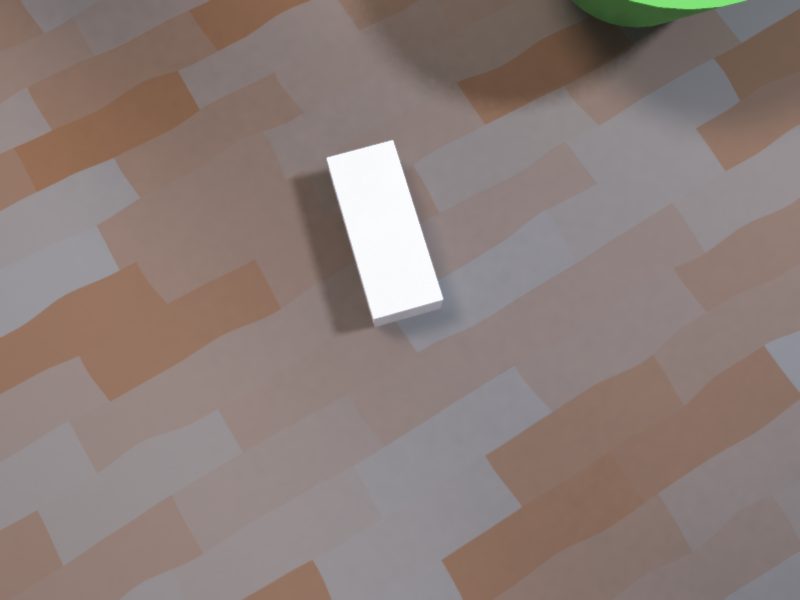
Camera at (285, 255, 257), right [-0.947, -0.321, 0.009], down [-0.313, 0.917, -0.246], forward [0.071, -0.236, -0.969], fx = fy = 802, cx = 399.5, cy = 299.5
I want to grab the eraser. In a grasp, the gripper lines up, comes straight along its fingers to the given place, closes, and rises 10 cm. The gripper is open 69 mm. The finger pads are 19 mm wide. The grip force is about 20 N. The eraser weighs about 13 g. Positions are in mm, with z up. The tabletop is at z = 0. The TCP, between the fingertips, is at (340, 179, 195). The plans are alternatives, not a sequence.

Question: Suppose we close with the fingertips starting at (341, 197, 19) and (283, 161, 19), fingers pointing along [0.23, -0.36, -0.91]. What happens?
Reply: The fingers miss it, and close on air.

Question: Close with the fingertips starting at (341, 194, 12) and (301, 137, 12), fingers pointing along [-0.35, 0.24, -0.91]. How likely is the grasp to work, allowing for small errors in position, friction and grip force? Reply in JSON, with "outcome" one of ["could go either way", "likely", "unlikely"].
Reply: {"outcome": "could go either way"}

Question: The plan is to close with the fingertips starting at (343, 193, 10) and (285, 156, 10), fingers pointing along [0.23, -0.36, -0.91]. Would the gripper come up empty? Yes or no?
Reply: No

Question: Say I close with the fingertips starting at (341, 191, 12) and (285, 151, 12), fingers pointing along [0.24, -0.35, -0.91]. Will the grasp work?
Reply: Yes

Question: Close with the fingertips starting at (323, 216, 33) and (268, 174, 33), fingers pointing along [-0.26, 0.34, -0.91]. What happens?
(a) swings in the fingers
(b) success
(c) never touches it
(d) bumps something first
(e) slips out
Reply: c

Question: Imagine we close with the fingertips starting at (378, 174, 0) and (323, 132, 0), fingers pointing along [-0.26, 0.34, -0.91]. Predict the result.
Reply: A finger hits the table on the way in.
